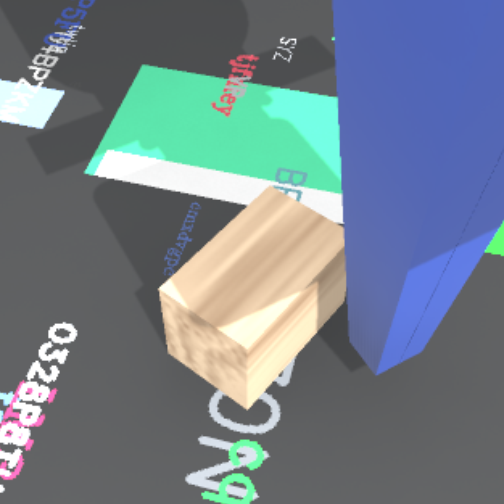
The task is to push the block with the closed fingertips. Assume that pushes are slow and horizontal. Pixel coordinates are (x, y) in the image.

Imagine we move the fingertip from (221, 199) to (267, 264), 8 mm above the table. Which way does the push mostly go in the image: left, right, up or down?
down

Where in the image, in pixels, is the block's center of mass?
(258, 295)

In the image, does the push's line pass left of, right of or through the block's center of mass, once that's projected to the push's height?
Right of it

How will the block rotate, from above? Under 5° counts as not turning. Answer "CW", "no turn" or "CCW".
CW
